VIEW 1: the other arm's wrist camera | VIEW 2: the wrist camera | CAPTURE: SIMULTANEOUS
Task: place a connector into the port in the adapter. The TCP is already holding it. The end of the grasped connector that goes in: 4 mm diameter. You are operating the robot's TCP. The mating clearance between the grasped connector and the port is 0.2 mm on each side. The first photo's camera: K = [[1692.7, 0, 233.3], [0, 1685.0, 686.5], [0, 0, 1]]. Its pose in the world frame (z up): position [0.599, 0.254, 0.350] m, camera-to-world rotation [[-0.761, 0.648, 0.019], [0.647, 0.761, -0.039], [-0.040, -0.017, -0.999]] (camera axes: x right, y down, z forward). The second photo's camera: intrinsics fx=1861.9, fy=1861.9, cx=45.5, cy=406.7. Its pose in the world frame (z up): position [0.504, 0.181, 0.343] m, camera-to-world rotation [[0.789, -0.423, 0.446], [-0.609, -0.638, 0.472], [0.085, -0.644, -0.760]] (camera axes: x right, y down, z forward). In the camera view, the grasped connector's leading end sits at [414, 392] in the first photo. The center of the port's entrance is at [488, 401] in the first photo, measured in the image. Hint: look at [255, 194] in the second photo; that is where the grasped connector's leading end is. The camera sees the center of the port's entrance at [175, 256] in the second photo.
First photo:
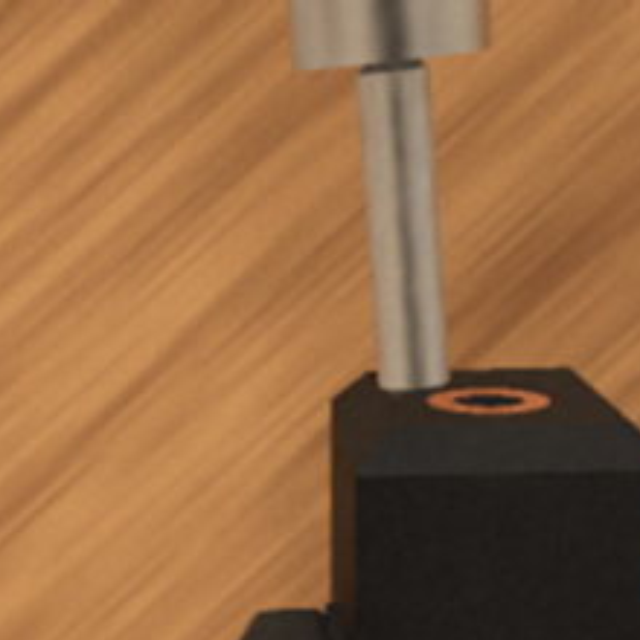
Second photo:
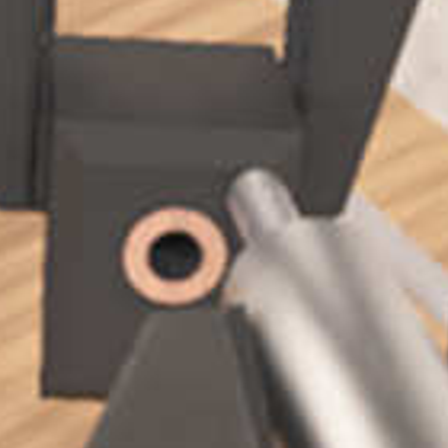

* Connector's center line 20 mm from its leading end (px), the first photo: [388, 19]
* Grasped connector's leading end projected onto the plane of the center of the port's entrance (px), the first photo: [414, 422]
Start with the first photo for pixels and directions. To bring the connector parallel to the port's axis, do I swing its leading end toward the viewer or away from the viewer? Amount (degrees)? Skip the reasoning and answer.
Toward, 1°
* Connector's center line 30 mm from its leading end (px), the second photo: [349, 385]
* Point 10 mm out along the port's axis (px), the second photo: [182, 314]
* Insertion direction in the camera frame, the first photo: [0.02, 0.94, 0.35]
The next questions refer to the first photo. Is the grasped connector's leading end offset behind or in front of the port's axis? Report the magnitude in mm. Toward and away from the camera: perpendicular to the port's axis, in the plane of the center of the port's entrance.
In front, 6 mm
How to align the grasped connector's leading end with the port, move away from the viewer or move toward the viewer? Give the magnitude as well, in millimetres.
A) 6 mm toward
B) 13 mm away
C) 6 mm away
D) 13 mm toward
C
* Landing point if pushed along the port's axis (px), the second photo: [252, 185]
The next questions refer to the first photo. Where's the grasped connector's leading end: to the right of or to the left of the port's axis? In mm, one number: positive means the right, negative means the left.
-4
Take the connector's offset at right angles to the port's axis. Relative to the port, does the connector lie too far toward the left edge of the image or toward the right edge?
It lies too far toward the left edge.
